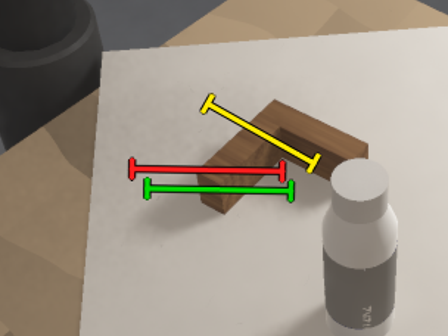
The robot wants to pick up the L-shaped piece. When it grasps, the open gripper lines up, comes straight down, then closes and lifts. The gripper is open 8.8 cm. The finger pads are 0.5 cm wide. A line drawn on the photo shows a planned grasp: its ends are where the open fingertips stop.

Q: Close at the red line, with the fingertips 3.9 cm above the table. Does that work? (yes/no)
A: no
